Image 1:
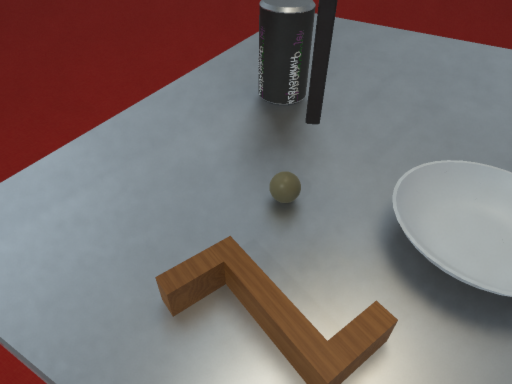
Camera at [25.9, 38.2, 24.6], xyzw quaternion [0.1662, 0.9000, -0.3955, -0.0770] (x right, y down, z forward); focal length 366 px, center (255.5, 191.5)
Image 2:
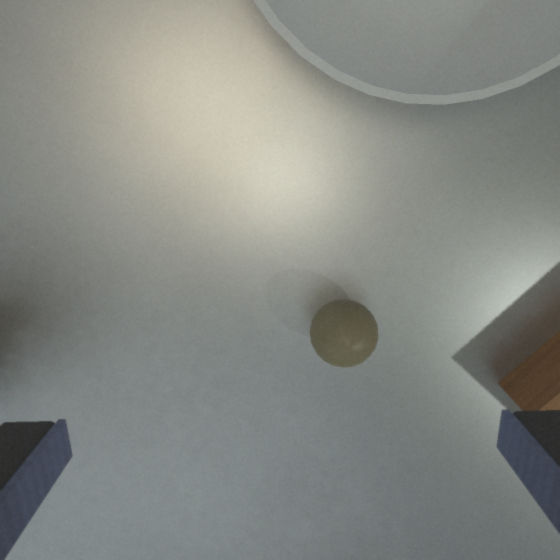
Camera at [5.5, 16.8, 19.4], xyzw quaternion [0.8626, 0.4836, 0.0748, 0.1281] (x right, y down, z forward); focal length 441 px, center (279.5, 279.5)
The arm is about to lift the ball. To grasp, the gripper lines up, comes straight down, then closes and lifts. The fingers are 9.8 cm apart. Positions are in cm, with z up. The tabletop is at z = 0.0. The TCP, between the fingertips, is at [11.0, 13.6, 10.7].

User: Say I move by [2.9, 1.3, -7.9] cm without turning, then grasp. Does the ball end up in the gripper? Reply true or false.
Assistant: false

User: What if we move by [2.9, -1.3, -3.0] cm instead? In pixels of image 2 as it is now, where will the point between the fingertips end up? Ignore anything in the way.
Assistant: [296, 458]

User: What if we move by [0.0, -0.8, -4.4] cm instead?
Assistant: [261, 359]
